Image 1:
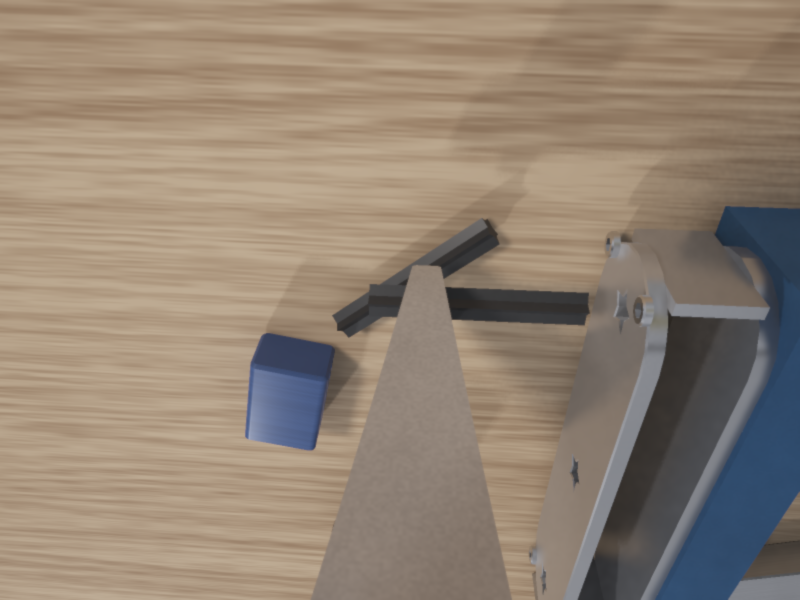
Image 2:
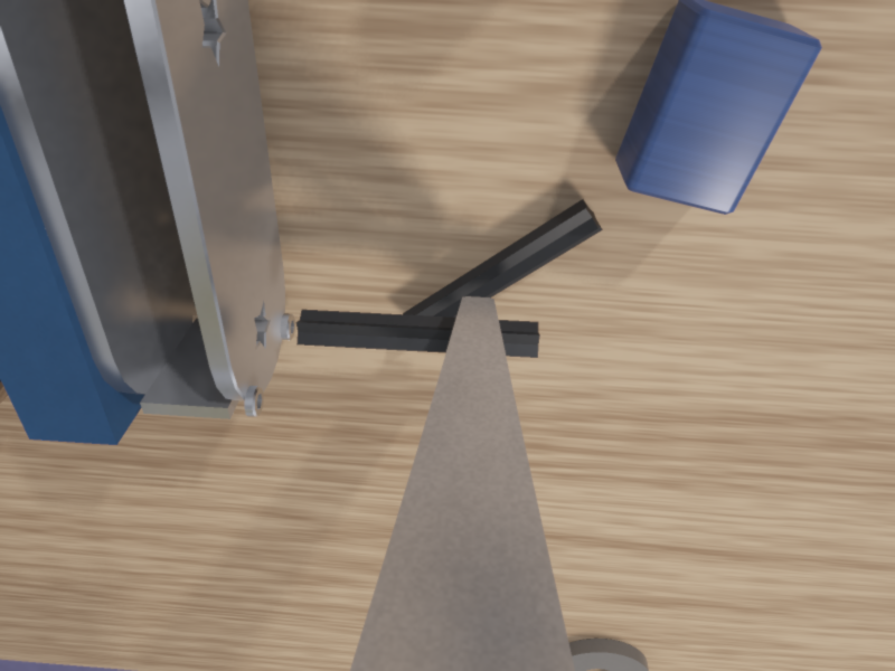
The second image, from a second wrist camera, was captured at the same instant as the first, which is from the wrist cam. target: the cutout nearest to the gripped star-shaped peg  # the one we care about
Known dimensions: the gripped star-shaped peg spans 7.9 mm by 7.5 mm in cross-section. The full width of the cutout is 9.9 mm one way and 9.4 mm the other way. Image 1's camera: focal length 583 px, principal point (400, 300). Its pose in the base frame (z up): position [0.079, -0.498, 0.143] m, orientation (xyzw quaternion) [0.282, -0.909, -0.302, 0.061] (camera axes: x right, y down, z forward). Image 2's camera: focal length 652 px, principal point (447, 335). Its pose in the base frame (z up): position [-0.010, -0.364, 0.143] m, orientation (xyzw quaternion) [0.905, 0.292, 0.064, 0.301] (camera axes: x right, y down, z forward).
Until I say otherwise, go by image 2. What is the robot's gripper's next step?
It's lined up and straight, so slide it straight in.
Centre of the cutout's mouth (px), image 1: (621, 309)
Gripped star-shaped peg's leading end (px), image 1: (585, 307)
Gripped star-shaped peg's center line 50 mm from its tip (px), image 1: (369, 298)
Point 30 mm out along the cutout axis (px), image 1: (490, 304)
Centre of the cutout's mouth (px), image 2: (262, 327)
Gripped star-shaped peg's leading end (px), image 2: (300, 328)
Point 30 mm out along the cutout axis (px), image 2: (403, 336)
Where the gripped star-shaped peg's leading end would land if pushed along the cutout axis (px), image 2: (262, 326)
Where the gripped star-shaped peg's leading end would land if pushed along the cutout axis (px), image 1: (621, 309)
